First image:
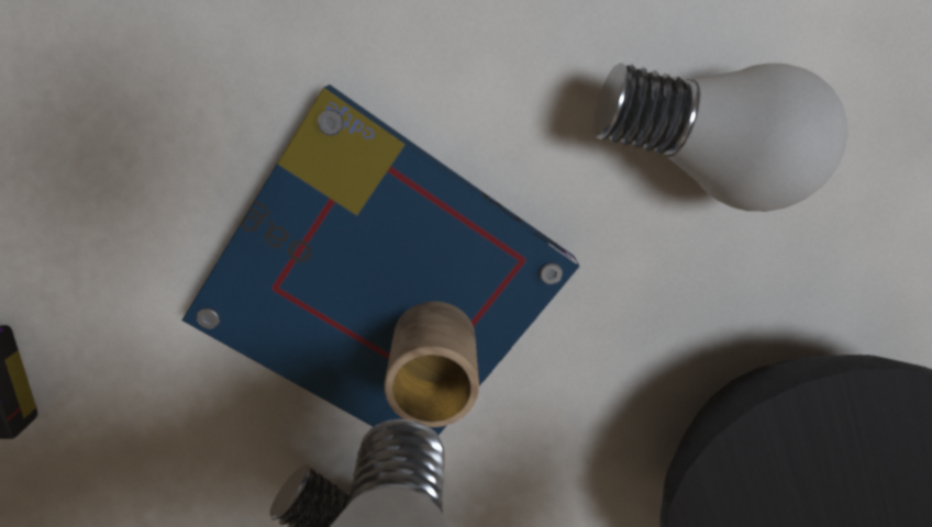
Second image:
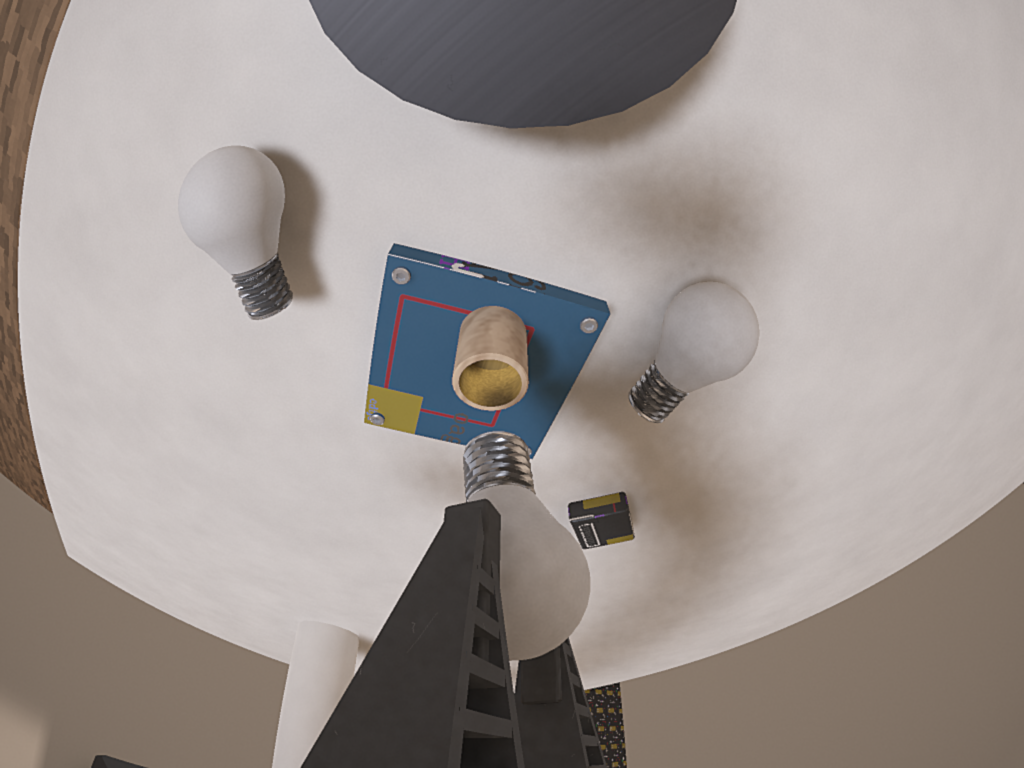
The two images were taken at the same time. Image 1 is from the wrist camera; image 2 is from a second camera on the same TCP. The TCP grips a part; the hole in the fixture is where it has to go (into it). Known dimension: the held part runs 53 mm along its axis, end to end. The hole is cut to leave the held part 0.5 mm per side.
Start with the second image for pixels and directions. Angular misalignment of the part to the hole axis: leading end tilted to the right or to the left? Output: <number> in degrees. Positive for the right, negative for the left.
-6

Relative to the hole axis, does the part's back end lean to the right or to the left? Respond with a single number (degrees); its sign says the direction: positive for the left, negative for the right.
-6

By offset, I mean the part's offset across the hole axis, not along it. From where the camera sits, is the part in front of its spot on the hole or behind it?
behind

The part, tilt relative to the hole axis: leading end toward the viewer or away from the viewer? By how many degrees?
1° away

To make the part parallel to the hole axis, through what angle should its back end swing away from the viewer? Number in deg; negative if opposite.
1
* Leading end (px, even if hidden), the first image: (402, 449)
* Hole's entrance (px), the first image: (431, 389)
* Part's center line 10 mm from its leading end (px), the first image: (397, 490)
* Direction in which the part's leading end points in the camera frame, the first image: [-0.01, -0.47, 0.88]
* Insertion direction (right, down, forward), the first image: [-0.03, -0.37, 0.93]
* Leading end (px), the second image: (495, 452)
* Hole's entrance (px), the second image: (490, 384)
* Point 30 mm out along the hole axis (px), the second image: (485, 468)
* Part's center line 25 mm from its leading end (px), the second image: (505, 536)
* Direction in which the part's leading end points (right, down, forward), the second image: [-0.11, -0.64, 0.76]
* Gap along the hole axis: 20.8 mm
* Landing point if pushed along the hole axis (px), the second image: (497, 396)
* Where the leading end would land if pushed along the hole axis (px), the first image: (409, 390)
